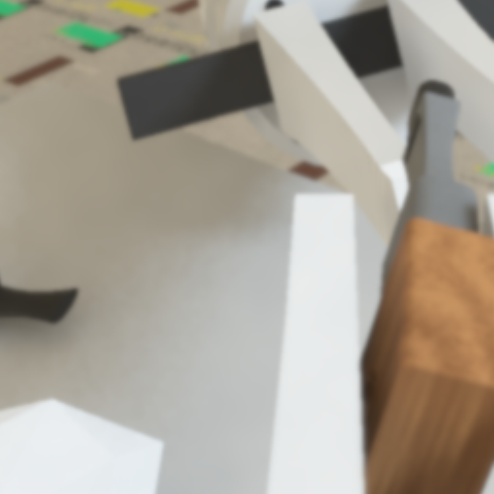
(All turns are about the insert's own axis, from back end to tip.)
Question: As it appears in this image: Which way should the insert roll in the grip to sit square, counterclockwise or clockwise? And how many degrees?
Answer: Counterclockwise, 14.2 degrees

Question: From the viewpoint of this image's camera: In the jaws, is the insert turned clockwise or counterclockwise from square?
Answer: Clockwise

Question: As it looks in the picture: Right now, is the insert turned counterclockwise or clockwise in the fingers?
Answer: Clockwise

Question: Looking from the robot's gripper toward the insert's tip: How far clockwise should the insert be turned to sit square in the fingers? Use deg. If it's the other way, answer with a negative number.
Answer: -14.2
